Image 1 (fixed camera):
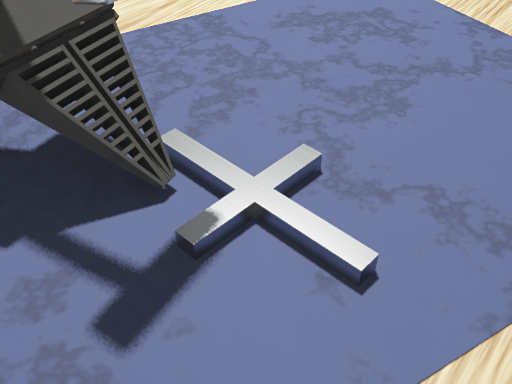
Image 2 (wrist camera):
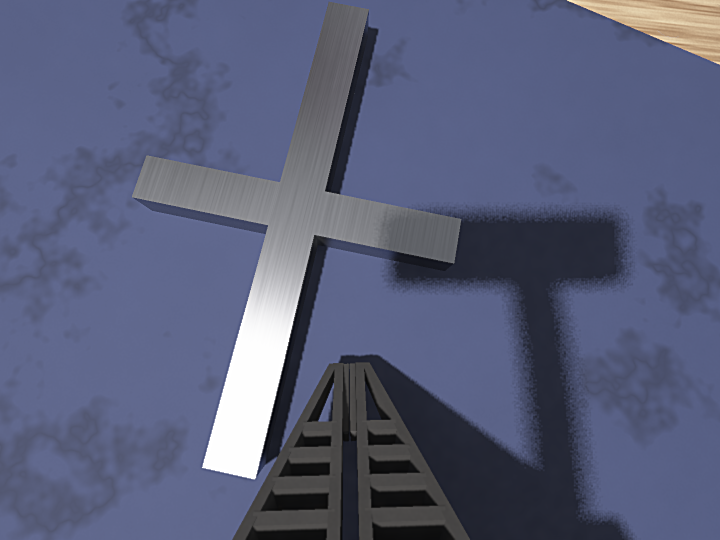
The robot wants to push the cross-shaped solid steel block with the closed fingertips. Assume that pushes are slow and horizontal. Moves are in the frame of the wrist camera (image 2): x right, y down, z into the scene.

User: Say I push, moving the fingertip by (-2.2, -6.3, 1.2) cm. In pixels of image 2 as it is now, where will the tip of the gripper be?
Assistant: (283, 169)

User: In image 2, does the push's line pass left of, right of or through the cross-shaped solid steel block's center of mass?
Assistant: Through it

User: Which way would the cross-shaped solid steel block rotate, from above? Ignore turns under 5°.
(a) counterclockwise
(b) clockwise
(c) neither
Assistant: c

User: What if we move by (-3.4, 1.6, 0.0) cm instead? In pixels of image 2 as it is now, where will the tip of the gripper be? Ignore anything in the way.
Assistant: (235, 419)
